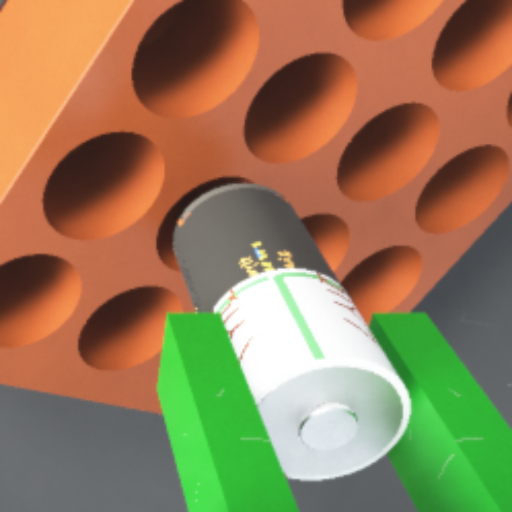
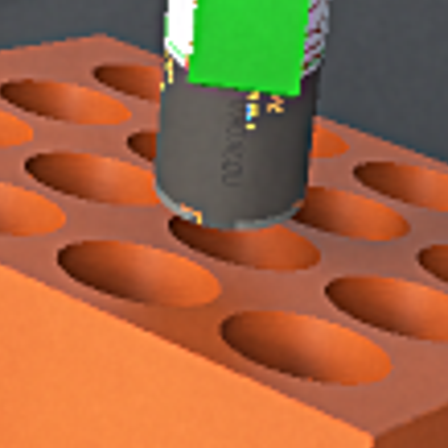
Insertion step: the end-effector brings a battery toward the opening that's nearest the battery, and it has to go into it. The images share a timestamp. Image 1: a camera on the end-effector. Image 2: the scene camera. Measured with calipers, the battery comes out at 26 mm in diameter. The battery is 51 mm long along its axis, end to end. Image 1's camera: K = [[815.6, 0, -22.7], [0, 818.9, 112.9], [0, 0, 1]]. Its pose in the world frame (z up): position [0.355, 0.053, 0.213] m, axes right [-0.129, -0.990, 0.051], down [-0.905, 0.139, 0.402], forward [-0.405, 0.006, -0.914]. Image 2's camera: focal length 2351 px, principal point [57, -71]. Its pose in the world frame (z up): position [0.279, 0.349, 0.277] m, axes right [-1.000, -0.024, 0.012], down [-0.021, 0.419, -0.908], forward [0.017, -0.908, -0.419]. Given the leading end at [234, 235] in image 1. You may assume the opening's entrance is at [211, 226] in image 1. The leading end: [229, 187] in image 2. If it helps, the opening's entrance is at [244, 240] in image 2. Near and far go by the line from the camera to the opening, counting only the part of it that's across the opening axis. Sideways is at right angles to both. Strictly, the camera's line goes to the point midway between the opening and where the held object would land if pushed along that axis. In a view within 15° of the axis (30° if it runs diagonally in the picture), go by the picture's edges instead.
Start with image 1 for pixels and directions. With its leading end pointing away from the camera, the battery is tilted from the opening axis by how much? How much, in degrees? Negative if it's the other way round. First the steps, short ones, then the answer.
If it were straight, the battery would be seen about 53° from end-on
It's seen about 39° from end-on
Its rear end leans 53 - 39 = 14° toward the camera, so its leading end points away from the camera
Answer: 14
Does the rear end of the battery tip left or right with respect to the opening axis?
left
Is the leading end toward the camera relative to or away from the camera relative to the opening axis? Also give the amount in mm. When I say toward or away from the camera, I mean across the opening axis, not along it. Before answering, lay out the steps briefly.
Image 1: leading end at [234, 235], opening at [211, 226]
Image 2: leading end at [229, 187], opening at [244, 240]
Let g be the gap along the axis, d the offset away from image 1's camera, and s the offset to the right in image 1
s ≈ 2.6 mm
In image 1 it looks 4.4 mm out along the axis: 0.78 g + 0.63 d - 0.01 s = 4.4
In image 2 it looks -4.4 mm across the axis (right is positive): 0.76 d - 0.65 s = -4.4
Solving: g = 8.6 mm, d = -3.6 mm
Answer: toward, 3.6 mm
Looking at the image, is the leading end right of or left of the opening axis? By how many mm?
right, 2.6 mm
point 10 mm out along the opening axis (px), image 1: [235, 255]
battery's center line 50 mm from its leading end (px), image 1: [325, 423]
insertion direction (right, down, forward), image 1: [-0.29, -0.51, 0.81]
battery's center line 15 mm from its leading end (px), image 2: [237, 112]
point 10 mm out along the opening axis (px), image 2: [256, 184]
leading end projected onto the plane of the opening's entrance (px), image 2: [219, 235]
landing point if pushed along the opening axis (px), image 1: [213, 210]
